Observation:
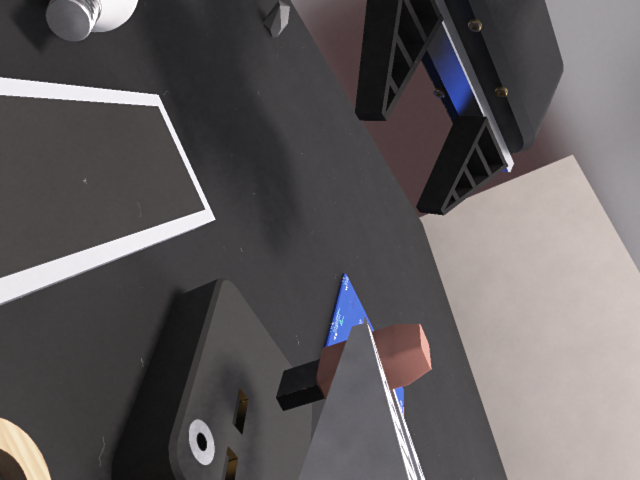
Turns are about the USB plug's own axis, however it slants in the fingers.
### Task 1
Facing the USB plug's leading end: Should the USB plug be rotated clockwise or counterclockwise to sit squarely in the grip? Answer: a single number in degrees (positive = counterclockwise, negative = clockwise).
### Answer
-10.8
